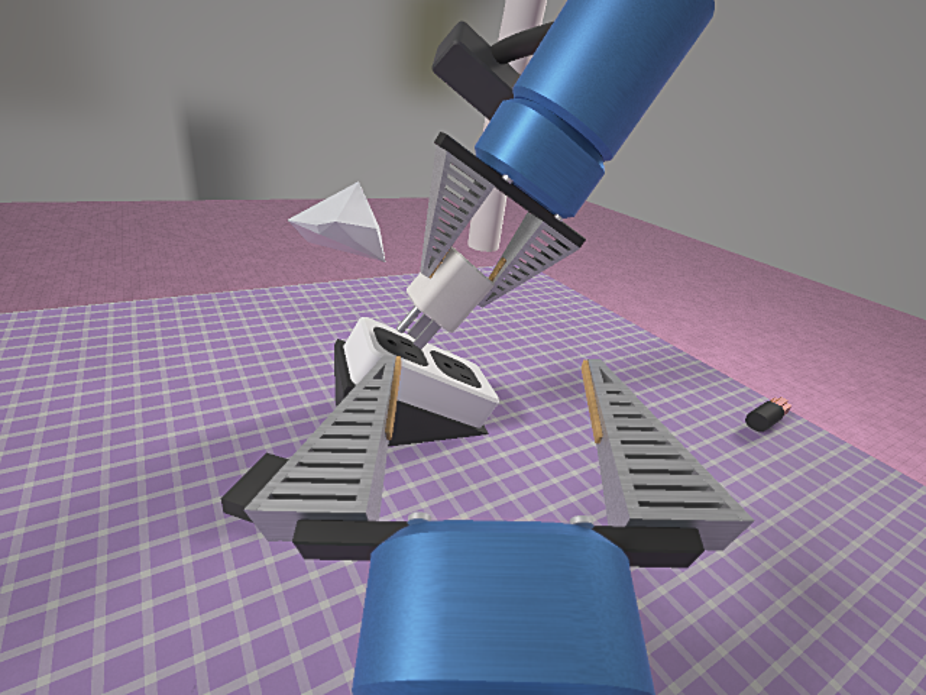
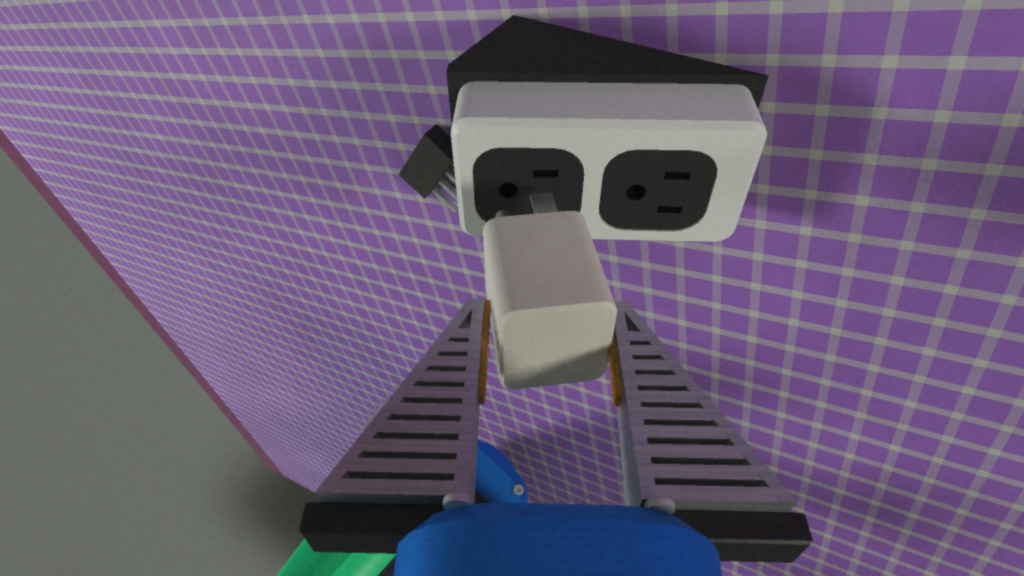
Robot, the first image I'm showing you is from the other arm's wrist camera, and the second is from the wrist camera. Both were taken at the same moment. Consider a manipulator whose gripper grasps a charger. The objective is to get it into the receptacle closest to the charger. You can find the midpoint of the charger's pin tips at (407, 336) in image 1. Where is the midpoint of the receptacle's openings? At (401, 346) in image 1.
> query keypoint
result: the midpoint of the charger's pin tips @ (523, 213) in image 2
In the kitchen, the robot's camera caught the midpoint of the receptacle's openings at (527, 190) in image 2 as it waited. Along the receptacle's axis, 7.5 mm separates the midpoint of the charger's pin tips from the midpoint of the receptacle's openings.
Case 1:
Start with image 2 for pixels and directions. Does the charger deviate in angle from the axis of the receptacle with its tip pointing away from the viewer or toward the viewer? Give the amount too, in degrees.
3 degrees away
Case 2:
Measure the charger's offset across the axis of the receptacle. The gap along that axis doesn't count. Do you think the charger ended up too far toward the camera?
No
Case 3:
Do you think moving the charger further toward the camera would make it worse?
No
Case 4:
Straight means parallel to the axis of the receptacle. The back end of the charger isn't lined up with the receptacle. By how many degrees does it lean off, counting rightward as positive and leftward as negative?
+11°
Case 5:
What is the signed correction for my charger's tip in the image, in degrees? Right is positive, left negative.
11°
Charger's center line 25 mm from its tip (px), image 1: (436, 302)
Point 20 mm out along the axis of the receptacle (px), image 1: (419, 316)
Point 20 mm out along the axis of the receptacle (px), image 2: (525, 235)
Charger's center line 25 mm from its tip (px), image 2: (537, 270)
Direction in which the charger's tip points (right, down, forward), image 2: [-0.14, -0.70, 0.70]
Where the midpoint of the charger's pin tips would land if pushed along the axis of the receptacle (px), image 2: (523, 197)
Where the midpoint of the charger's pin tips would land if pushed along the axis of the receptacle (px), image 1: (400, 347)
